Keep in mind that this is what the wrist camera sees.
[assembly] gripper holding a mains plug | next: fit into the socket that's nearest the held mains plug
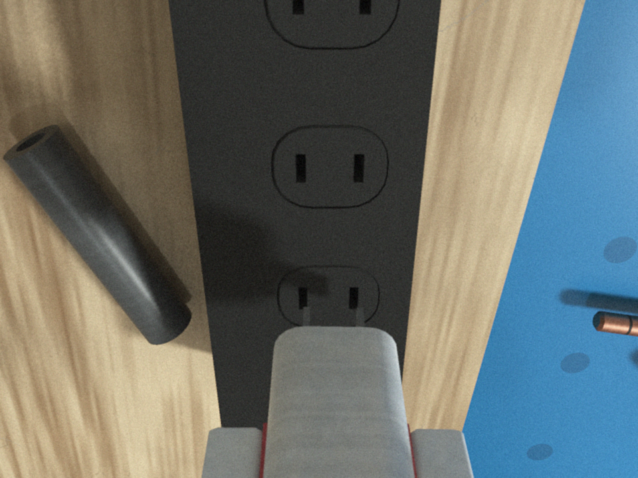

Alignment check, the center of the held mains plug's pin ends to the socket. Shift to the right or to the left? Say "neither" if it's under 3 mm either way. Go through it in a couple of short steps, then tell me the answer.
Tip at (332, 316), socket at (328, 298)
Gap along the axis ≈ 7.3 mm
Pushed straight in, it lands at (332, 297)
Its miss has a component of 3.9 px to the right
Scale that way ≈ 4.0 px/mm
Offset = 3.9 / 4.0 = 1.0 mm
So: neither
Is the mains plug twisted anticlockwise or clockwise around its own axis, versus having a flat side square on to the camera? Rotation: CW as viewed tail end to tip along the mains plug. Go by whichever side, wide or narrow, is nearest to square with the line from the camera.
clockwise
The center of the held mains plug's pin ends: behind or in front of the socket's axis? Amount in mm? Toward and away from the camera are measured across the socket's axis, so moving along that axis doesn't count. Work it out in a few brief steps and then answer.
Tip at (332, 316), socket at (328, 298)
Gap along the axis ≈ 7.3 mm
Pushed straight in, it lands at (332, 297)
Its miss has a component of 1.2 px toward the viewer
Scale that way ≈ 3.1 px/mm
Offset = 1.2 / 3.1 = 0.4 mm
So: in front, 0.4 mm
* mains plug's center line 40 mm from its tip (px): (336, 454)
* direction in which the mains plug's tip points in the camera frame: [0.00, -0.56, 0.83]
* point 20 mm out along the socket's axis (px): (330, 355)
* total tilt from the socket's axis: 1°
